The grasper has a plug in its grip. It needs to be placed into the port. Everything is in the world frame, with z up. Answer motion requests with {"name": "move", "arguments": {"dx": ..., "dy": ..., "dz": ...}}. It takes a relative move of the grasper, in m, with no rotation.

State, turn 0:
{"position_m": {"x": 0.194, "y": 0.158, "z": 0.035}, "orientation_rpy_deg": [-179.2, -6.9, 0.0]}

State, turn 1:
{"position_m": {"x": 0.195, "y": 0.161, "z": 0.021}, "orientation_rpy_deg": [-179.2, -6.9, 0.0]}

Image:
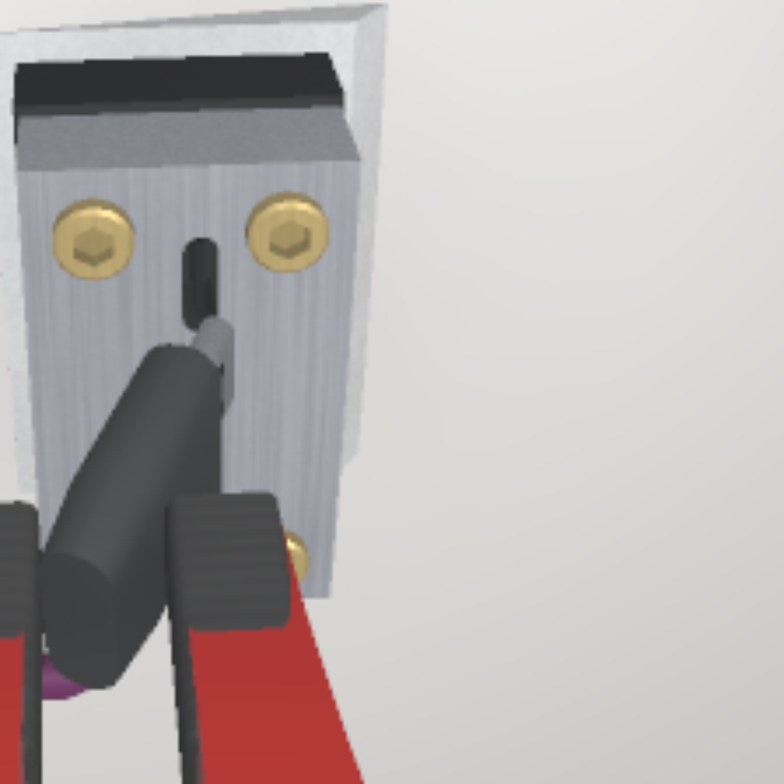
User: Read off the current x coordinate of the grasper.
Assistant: 0.195 m

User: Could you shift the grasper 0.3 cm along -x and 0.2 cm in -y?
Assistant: {"name": "move", "arguments": {"dx": -0.003, "dy": -0.002, "dz": 0.000}}

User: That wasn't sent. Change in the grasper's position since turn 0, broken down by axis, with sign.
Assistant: {"x": 0.001, "y": 0.003, "z": -0.014}

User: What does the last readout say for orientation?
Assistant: [-179.2, -6.9, 0.0]
